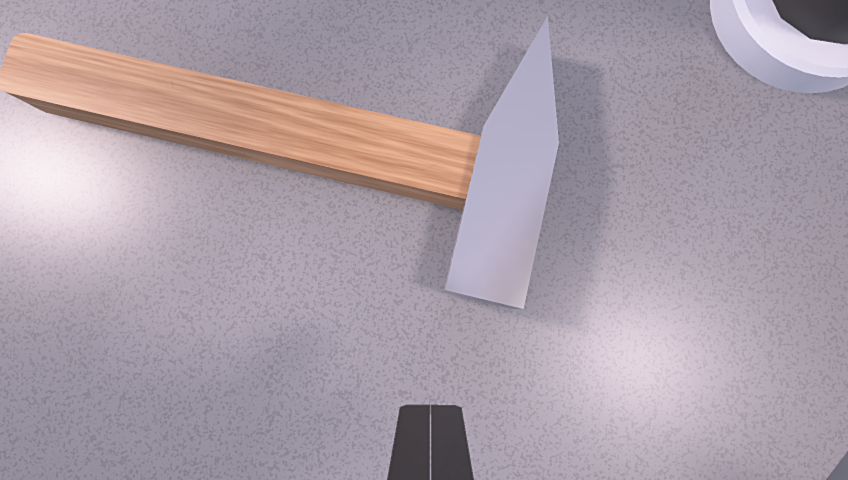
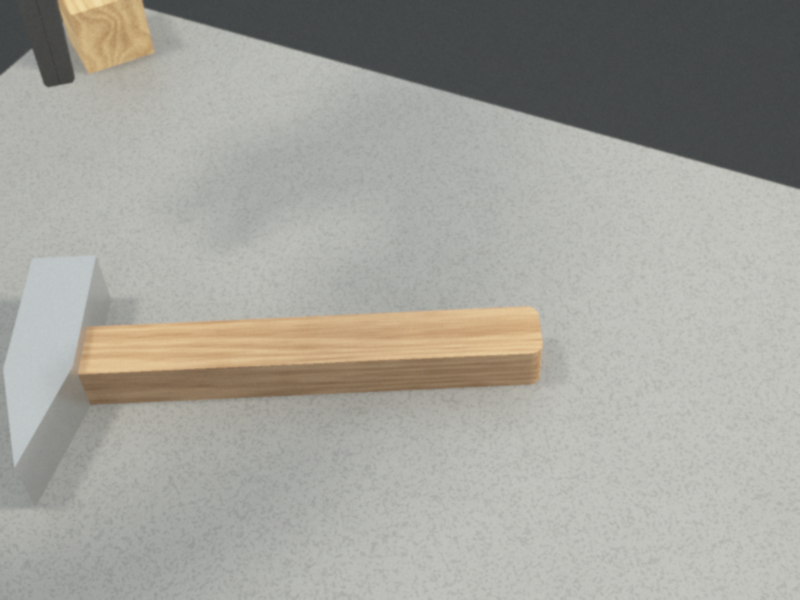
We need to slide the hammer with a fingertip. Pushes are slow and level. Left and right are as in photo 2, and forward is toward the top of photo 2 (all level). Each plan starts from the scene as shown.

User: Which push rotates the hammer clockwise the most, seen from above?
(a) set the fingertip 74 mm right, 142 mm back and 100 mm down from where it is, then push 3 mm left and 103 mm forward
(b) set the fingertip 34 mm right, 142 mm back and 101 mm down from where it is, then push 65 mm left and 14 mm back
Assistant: (b)

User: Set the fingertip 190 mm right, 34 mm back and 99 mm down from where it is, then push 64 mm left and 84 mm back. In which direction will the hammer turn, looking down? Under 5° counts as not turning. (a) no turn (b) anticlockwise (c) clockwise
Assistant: c

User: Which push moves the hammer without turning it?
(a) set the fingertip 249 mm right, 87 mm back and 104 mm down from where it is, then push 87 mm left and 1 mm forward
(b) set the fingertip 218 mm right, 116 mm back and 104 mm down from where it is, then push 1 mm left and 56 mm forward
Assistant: (a)

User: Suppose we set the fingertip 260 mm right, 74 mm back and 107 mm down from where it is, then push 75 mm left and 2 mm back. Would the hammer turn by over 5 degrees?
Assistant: No

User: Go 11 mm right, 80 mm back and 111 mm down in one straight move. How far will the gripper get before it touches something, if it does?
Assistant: About 101 mm

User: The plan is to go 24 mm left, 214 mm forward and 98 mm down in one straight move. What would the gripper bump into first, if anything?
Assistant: The cube

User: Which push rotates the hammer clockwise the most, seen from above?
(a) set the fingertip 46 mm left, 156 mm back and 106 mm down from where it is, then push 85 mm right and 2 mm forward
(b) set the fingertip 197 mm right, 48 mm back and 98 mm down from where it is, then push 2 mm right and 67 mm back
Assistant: (b)
